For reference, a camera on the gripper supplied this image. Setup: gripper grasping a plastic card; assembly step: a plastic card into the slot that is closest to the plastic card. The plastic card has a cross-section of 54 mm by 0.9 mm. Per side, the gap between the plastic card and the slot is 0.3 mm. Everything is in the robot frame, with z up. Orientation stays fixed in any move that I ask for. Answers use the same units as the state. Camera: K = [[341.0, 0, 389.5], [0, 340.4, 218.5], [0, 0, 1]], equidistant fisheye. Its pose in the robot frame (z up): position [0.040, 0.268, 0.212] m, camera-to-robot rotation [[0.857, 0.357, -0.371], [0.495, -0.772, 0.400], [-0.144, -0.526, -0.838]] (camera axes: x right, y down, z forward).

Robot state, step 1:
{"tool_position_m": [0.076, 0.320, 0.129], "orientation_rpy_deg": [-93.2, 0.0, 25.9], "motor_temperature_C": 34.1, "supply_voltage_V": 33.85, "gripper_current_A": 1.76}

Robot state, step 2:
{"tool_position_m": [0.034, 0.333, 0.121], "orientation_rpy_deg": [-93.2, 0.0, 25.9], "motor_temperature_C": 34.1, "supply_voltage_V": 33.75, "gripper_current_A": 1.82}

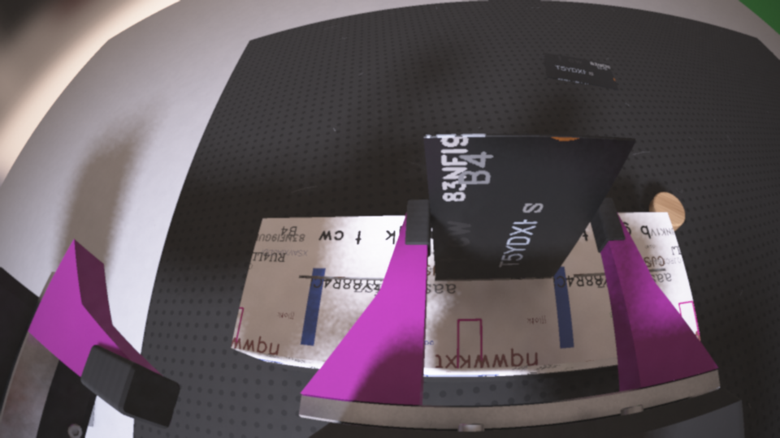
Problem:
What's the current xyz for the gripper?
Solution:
[0.034, 0.333, 0.121]
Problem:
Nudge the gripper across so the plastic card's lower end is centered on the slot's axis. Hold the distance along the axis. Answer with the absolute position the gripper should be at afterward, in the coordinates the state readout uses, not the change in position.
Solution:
[0.034, 0.333, 0.121]
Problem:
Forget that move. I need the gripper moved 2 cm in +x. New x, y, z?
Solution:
[0.054, 0.333, 0.121]
